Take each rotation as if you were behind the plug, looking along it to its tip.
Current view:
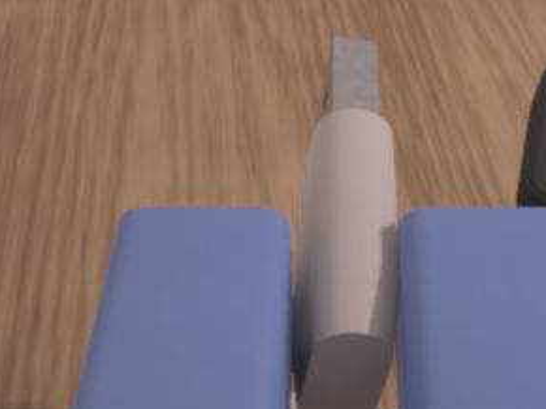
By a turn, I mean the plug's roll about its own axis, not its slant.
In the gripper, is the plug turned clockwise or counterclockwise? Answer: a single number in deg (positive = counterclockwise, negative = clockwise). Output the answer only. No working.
-11
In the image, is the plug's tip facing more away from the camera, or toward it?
Away
